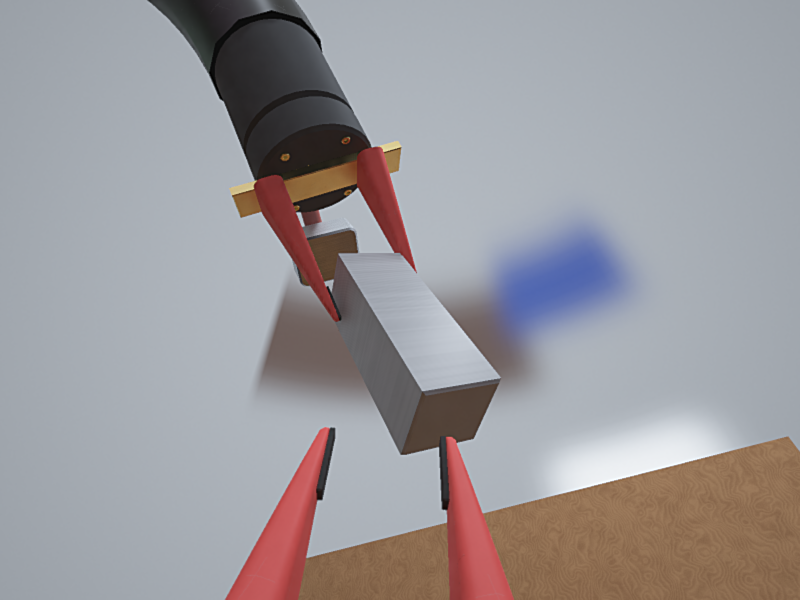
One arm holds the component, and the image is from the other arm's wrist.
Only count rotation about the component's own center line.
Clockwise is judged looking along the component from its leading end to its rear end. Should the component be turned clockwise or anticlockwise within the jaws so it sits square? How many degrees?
20° anticlockwise
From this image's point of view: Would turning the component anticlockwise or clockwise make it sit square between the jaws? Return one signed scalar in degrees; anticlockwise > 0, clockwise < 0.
20
